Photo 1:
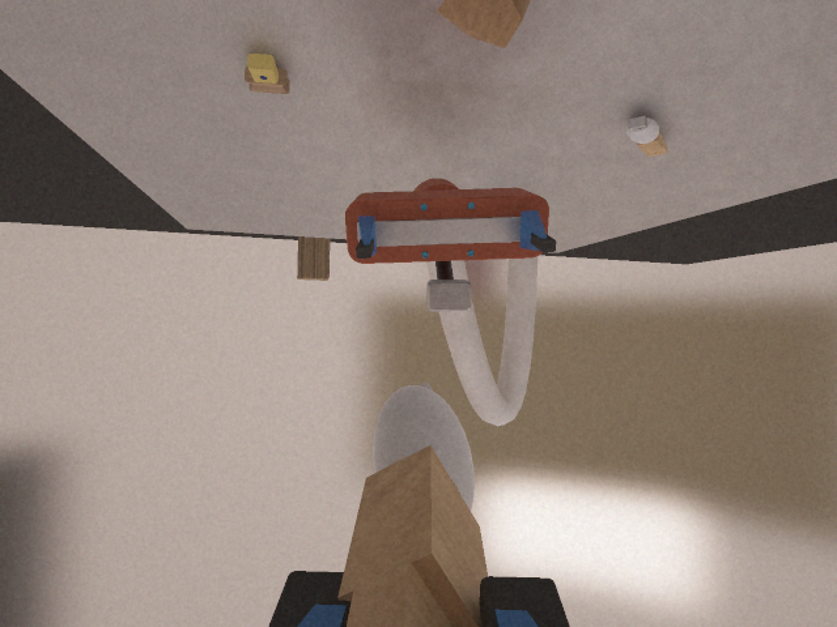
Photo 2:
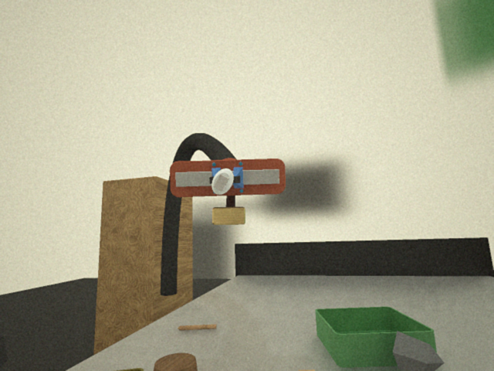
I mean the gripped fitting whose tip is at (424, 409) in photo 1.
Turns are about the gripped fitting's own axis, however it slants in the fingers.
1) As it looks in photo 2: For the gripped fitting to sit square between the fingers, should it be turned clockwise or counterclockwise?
Counterclockwise

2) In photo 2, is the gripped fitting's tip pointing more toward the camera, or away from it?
Toward

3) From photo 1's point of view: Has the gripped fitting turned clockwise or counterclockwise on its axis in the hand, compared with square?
Counterclockwise

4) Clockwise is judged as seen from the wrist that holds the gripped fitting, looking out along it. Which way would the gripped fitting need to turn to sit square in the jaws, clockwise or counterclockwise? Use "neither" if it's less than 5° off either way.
Clockwise

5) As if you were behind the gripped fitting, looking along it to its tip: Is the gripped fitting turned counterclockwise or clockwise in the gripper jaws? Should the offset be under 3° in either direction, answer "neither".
Counterclockwise
